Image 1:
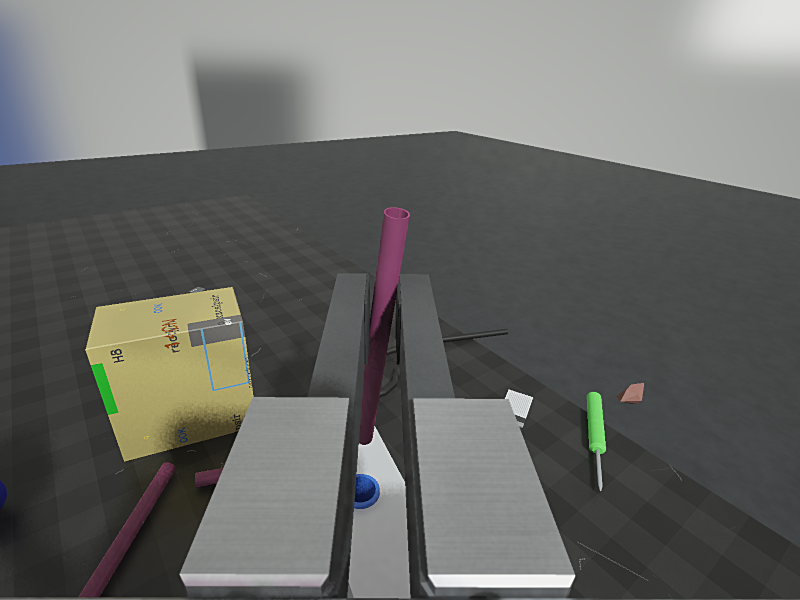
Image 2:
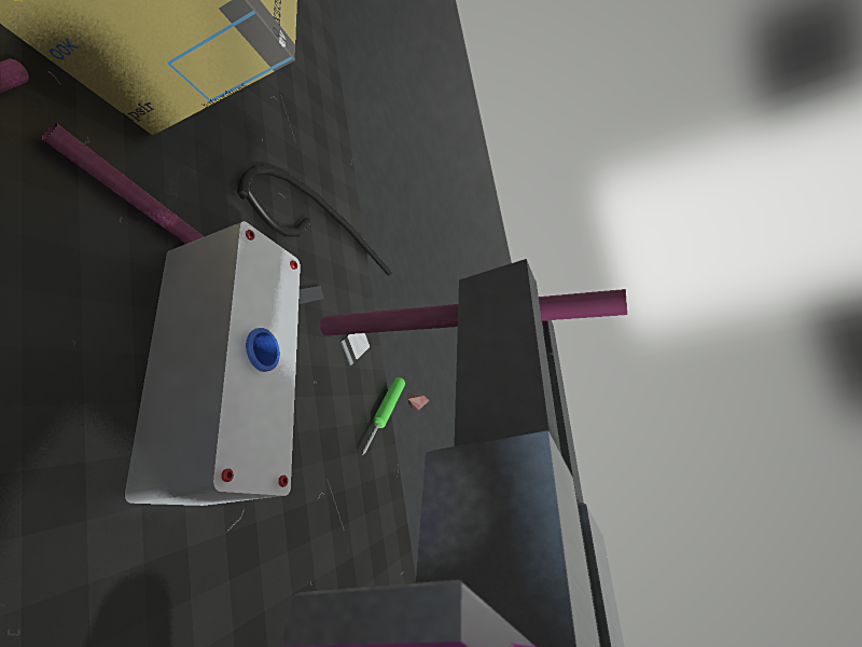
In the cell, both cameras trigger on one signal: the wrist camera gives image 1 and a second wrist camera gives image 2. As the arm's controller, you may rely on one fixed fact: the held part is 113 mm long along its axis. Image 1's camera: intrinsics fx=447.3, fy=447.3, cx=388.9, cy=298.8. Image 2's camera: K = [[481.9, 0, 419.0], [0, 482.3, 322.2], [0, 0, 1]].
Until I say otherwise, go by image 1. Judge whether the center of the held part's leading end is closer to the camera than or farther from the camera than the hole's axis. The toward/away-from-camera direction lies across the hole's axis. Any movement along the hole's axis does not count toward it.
farther
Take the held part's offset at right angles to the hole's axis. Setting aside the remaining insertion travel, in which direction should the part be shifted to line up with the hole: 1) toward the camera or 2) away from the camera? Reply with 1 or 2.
1
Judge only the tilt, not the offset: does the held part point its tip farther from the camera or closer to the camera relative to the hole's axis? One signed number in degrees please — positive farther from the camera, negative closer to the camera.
8
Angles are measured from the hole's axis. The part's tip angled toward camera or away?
away
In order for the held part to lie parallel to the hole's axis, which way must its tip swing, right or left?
right
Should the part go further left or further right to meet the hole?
left
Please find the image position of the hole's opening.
[360, 489]
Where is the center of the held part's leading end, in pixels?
[363, 437]
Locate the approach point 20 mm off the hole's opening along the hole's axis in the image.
[360, 459]
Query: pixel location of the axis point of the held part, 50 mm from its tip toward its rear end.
[375, 358]
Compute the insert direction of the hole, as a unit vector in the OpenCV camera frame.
[-0.04, 0.88, 0.47]
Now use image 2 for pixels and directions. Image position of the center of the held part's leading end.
[325, 325]
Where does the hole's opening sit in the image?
[265, 349]
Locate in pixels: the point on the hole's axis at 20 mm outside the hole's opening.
[304, 338]
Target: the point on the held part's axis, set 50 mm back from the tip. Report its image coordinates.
[439, 316]
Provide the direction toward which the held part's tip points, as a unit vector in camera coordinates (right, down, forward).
[-0.91, 0.07, 0.40]
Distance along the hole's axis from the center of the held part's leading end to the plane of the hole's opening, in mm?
28.0 mm
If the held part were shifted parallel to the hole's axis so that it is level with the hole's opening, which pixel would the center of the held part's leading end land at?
[271, 340]
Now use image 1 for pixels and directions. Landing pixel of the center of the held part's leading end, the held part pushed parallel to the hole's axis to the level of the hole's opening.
[363, 479]
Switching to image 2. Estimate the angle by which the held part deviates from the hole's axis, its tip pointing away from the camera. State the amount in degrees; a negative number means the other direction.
3
